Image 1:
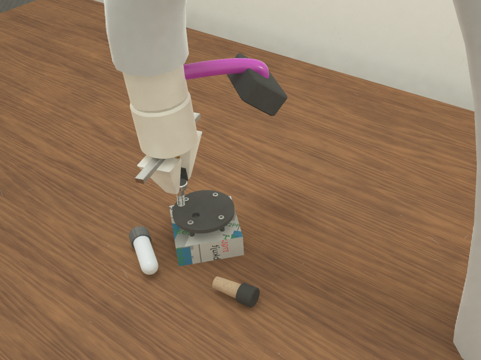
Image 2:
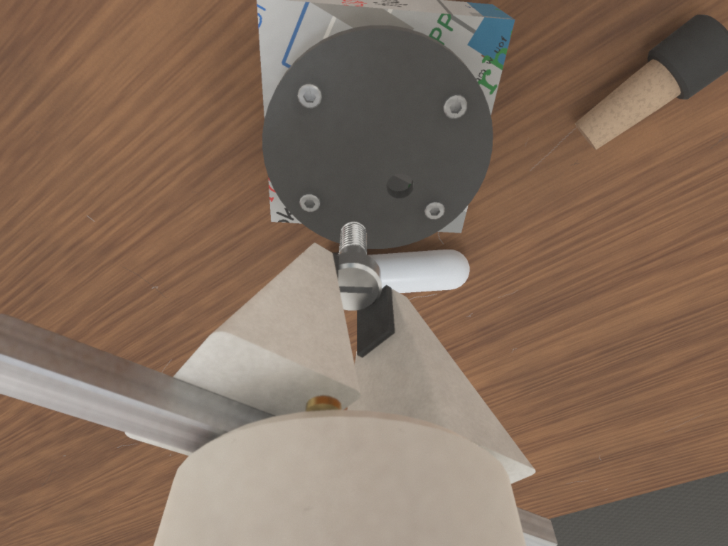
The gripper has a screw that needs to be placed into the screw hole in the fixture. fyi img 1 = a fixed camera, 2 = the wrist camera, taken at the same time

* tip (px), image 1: (181, 204)
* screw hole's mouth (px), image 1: (195, 215)
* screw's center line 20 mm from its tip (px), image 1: (180, 189)
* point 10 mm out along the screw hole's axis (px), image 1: (194, 207)
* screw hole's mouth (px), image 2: (400, 186)
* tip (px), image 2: (353, 232)
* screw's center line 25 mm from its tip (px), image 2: (352, 281)
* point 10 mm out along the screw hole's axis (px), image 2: (402, 203)
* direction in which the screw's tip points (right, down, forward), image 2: [0.00, -0.58, 0.82]
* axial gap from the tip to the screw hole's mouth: 6.8 mm
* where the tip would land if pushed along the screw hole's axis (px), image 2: (353, 220)
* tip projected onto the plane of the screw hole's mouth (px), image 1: (181, 209)
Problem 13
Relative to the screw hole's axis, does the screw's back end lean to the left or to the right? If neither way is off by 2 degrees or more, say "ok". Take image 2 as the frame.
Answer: ok
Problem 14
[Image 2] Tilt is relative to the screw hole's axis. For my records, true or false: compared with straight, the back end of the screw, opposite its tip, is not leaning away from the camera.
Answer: True
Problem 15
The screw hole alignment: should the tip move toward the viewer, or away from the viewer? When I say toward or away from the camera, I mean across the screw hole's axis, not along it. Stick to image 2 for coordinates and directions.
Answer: toward
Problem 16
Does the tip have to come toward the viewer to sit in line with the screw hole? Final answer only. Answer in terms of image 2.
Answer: yes
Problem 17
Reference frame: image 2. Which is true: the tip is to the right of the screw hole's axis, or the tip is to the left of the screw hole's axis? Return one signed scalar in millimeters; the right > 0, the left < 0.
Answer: -14.7
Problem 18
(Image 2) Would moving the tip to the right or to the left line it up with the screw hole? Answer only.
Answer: right
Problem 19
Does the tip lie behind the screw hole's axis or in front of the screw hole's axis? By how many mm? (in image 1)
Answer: behind, 12.6 mm
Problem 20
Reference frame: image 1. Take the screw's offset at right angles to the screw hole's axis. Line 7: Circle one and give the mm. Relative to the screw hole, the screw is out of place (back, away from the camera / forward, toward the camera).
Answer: Back, away from the camera, 12.6 mm
